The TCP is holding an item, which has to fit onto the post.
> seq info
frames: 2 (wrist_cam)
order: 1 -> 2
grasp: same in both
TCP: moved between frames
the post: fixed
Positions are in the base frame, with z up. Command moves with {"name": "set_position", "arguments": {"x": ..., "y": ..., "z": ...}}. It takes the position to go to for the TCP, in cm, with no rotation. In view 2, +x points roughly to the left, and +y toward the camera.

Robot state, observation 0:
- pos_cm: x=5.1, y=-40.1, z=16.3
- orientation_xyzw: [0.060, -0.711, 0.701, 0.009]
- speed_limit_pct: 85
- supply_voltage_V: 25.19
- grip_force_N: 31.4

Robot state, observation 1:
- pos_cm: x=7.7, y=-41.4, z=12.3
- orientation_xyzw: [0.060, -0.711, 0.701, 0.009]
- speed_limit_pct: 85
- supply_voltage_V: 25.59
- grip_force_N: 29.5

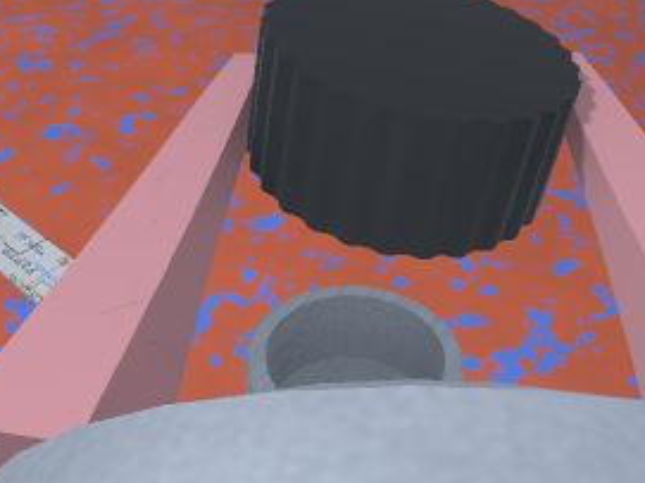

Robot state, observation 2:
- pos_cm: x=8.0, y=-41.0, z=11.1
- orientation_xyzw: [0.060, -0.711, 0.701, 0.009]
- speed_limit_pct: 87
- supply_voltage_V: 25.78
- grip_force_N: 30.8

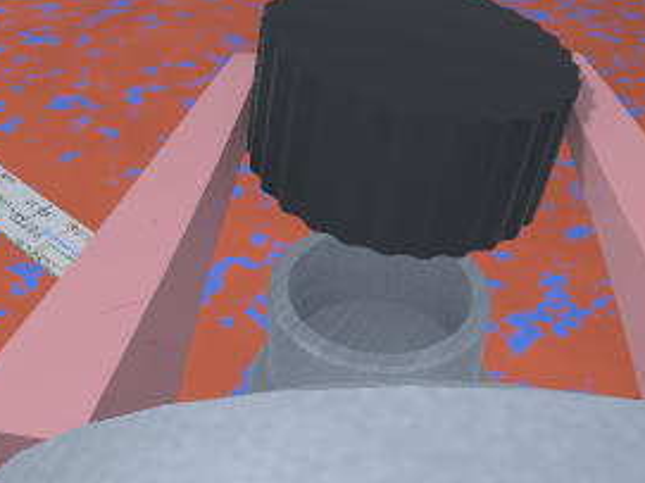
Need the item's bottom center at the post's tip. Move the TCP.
{"name": "set_position", "arguments": {"x": 8.0, "y": -40.9, "z": 8.6}}
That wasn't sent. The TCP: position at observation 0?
x=5.1, y=-40.1, z=16.3
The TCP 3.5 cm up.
{"name": "set_position", "arguments": {"x": 8.0, "y": -41.0, "z": 14.6}}
